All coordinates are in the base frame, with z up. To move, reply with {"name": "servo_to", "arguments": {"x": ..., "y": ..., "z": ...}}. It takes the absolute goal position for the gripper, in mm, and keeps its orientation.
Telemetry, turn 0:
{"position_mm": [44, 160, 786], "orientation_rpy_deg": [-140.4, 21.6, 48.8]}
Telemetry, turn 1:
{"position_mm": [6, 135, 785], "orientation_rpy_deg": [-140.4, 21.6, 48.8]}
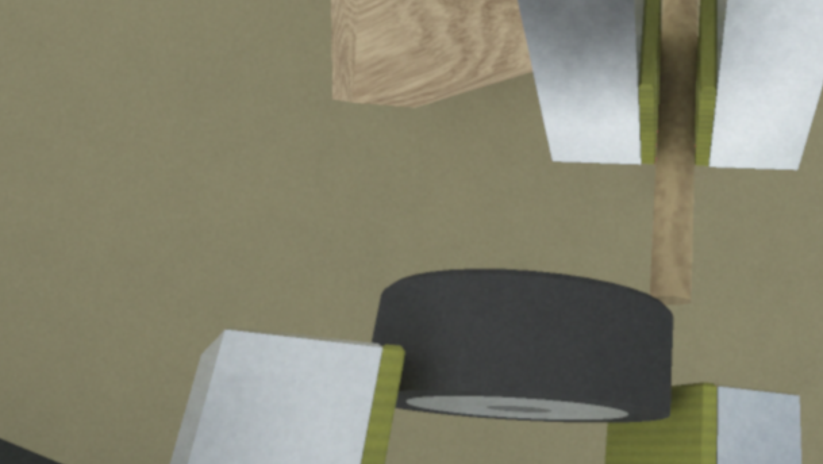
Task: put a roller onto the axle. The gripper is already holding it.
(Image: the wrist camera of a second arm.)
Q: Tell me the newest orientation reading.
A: [-140.4, 21.6, 48.8]
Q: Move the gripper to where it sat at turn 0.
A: {"name": "servo_to", "arguments": {"x": 44, "y": 160, "z": 786}}
